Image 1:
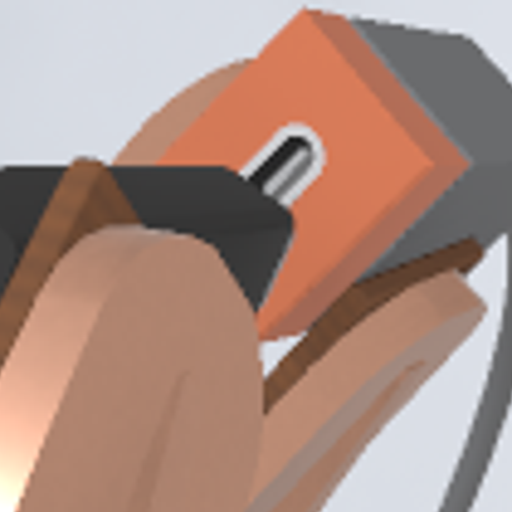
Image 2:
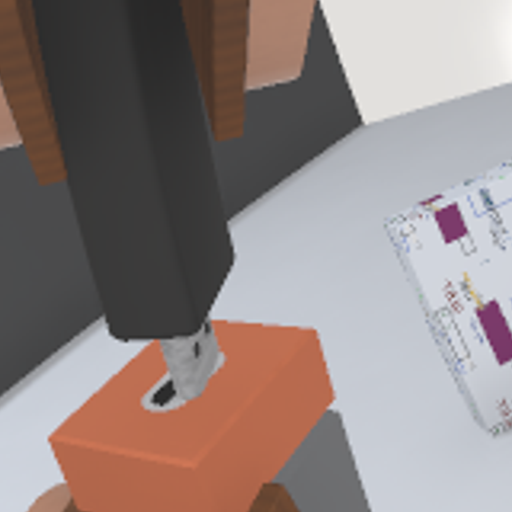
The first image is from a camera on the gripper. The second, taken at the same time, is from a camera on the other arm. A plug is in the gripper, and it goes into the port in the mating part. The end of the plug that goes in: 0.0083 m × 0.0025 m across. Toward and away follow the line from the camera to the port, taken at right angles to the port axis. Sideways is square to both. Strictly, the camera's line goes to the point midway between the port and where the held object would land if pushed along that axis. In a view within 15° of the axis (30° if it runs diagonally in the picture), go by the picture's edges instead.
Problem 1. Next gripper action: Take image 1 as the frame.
Roll the plug 19° clockwise, as seen from its back end. Move the plug 6.7 mm up in the image. Then slide it straight in.
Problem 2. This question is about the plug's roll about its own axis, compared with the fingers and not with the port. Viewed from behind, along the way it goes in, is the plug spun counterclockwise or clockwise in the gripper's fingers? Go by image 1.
clockwise
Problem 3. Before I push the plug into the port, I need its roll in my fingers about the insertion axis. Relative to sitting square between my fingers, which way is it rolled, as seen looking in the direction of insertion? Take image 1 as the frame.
Clockwise
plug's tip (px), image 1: (268, 262)
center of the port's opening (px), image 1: (274, 177)
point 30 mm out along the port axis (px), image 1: (60, 179)
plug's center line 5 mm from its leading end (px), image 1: (238, 266)
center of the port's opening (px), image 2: (184, 379)
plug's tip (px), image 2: (199, 374)
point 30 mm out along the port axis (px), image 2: (98, 48)
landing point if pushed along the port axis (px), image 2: (210, 409)
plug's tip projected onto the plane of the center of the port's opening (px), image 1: (288, 259)
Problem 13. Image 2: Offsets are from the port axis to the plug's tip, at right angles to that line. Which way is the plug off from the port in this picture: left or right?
right
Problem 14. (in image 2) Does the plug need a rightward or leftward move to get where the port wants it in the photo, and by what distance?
Leftward, 1.5 mm
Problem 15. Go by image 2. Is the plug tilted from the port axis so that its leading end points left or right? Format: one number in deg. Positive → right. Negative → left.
0
